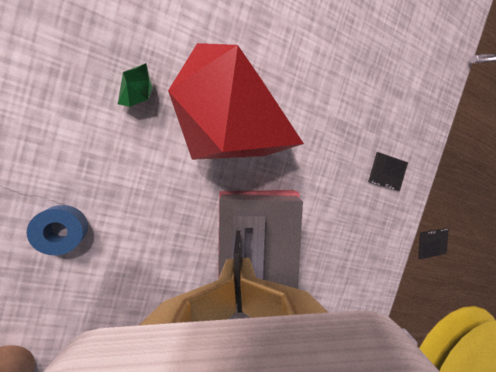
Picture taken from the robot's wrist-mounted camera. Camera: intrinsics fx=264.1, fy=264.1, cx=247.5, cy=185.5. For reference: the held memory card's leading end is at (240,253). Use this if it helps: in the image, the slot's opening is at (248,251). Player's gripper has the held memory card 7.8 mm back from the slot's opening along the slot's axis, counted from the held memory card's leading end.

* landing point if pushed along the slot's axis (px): (240,247)
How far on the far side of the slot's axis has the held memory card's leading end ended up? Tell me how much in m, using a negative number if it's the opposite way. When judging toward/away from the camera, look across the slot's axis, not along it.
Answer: -0.0022
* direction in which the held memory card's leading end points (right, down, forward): [-0.01, -0.12, 0.99]
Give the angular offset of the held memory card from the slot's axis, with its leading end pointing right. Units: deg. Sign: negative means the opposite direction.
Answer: 1
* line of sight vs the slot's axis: 21 deg
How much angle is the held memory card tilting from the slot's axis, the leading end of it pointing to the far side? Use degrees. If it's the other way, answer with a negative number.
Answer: 0
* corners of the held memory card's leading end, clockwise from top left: (236,230), (240,230), (243,275), (239,275)
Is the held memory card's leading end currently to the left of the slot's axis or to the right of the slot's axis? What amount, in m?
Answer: 0.0042 m left
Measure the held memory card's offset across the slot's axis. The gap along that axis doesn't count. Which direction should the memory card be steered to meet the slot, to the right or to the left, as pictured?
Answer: It should be steered to the right.
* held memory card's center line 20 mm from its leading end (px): (239,270)
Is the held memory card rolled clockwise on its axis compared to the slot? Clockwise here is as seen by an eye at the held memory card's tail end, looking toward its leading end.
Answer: no
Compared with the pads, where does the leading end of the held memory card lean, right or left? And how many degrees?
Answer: 1 deg right
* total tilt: 1 deg
